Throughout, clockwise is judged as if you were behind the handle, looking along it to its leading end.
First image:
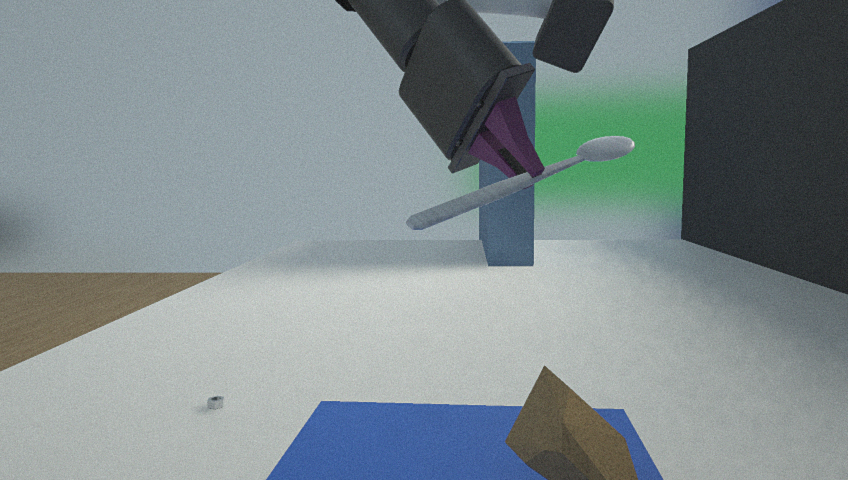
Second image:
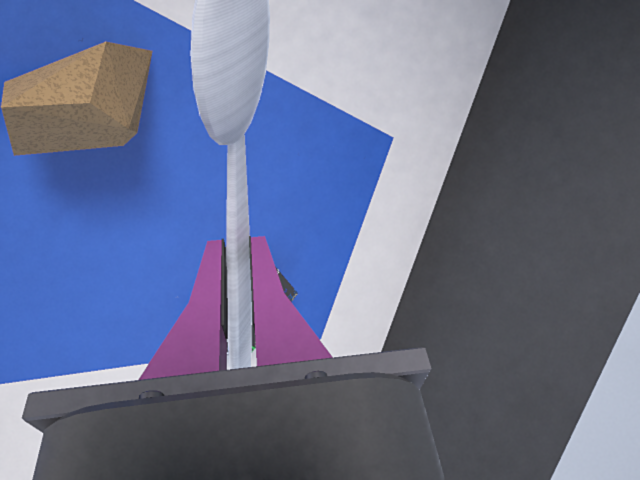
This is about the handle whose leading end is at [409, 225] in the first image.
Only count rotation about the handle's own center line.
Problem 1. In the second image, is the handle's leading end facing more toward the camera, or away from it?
away
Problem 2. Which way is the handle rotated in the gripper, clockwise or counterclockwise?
clockwise
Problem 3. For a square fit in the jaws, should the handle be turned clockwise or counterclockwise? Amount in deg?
counterclockwise, 31°
